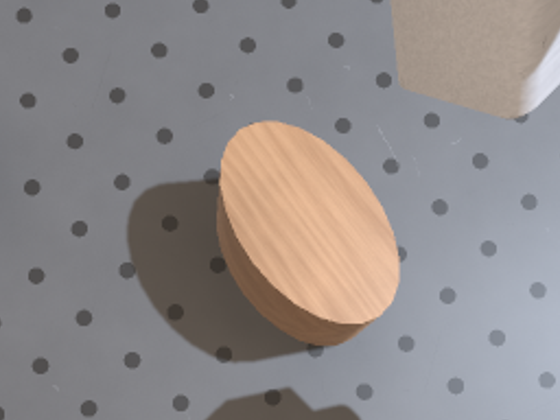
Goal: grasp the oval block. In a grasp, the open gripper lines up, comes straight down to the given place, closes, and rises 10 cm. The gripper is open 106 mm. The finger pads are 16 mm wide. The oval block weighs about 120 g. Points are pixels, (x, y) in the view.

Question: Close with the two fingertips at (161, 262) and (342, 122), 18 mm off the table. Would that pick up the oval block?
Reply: Yes
